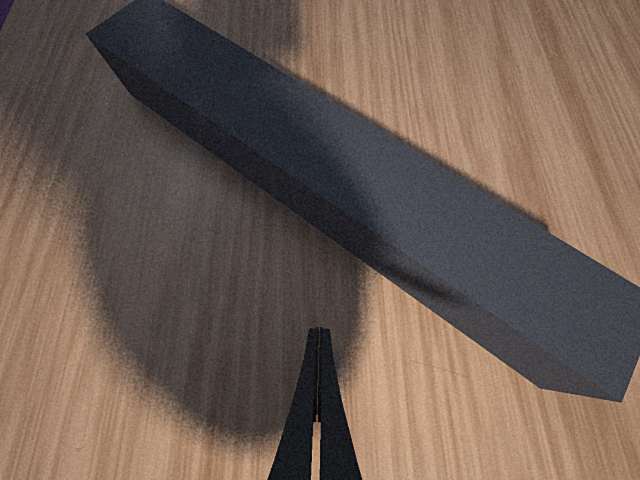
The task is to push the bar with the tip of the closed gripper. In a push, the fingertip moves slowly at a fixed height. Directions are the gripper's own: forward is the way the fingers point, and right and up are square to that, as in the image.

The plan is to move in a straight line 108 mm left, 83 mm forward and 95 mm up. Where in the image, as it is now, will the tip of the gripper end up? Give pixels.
[107, 59]

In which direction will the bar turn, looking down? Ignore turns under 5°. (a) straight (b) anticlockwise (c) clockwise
a
